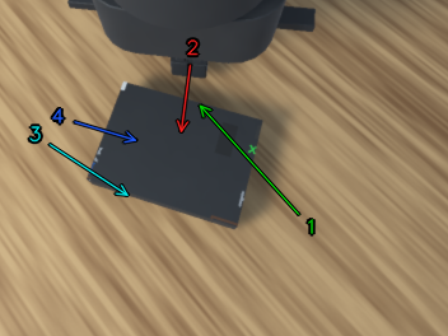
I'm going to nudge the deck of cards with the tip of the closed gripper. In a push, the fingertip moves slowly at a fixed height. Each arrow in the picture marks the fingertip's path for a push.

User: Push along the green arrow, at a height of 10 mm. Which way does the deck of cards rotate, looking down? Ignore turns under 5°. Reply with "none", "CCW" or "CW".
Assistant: CCW
